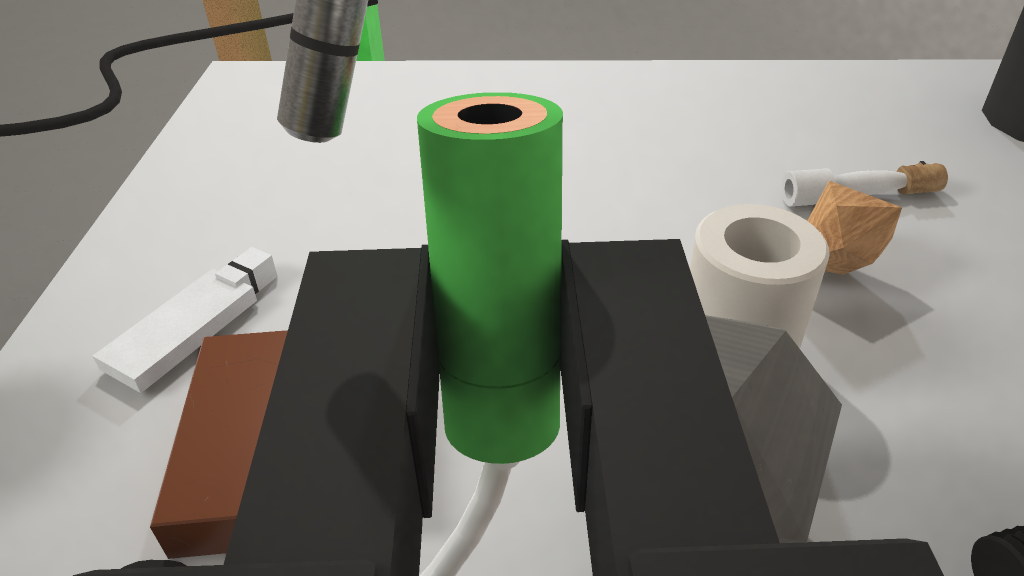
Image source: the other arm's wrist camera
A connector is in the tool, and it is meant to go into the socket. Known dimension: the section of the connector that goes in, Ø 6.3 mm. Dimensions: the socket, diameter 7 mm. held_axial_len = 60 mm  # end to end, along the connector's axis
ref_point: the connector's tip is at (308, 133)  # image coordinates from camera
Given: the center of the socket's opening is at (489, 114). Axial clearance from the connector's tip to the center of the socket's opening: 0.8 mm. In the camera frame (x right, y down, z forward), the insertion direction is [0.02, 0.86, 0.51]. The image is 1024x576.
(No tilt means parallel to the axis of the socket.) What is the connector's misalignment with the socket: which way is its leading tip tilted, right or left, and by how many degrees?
Left, 18 degrees

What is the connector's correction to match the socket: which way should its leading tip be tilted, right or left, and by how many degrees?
Right, 18 degrees

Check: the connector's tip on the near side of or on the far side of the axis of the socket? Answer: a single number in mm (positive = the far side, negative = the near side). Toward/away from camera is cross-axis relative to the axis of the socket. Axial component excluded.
-5

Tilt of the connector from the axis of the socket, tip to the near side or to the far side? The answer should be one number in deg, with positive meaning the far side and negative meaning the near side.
0

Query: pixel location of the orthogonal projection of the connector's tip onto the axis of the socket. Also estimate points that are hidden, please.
(489, 106)

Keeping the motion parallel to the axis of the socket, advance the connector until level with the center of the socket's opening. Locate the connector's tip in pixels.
(309, 141)
